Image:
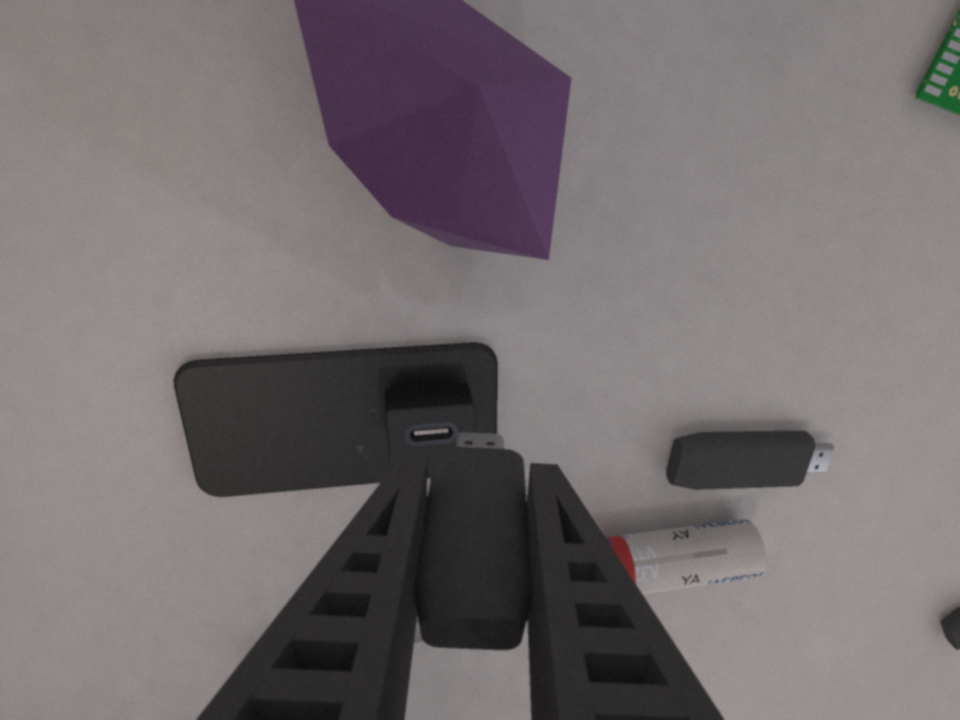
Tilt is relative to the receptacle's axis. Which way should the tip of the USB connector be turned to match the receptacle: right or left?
Left
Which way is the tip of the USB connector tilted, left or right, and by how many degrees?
Right, 10 degrees
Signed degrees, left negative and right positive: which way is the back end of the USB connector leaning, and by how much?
-10°
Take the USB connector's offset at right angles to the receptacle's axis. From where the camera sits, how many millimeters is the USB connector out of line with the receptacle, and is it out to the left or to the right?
8.5 mm, to the right
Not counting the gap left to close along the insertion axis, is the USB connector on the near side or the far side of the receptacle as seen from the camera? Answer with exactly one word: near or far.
near
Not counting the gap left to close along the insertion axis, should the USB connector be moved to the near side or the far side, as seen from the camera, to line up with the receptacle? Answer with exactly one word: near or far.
far
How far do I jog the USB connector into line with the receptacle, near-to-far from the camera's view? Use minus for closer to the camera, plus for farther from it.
+7.6 mm
